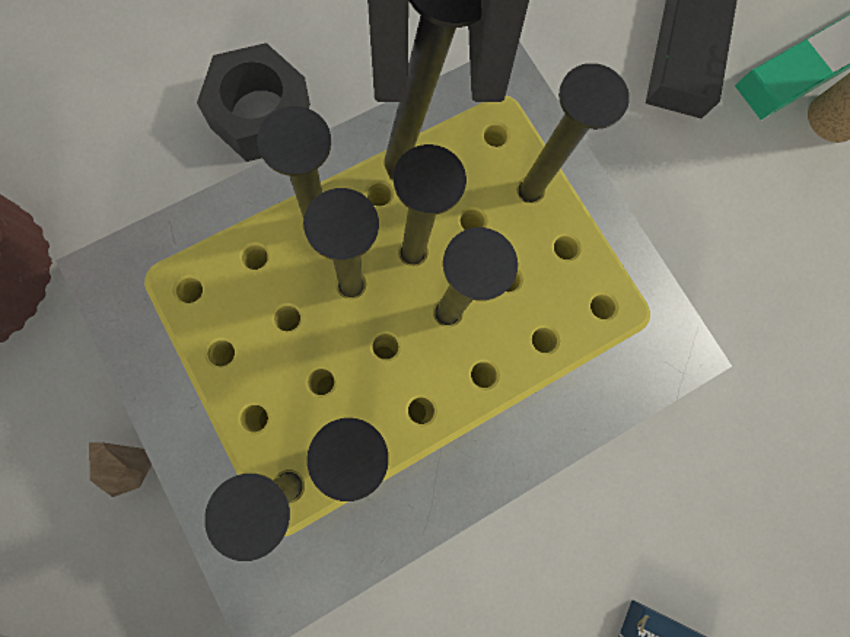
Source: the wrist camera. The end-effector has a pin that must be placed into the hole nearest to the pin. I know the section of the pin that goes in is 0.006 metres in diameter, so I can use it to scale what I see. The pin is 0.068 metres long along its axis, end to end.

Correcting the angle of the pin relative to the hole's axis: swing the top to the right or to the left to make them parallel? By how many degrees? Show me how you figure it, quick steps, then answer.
Lower end at (391, 178)
50 mm back along its center line: (427, 59)
If it were straight, that would be at (400, 56)
The difference has a component of 26.9 px to the right
At about 5.78 px/mm, that's 26.9 / 5.78 = 4.7 mm
Its top leans asin(4.7 / 50) = 5° that way, so its lower end points to the left
Answer: left, 5 degrees
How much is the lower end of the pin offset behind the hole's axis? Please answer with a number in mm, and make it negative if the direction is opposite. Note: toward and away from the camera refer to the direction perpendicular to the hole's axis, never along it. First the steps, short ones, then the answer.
Lower end at (391, 178), hole at (379, 193)
Gap along the axis ≈ 1.4 mm
Pushed straight in, it lands at (391, 180)
Its miss has a component of 13.6 px away from the viewer
Scale that way ≈ 3.61 px/mm
Offset = 13.6 / 3.61 = 3.8 mm
Answer: +3.8
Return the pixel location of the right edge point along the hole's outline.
(391, 194)
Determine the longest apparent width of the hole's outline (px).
25 px
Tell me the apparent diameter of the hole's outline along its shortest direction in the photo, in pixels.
23 px
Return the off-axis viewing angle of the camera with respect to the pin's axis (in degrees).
25 degrees
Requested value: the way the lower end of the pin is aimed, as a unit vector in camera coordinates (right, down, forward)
[-0.14, 0.19, 0.97]
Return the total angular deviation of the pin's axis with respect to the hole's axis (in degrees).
5 degrees
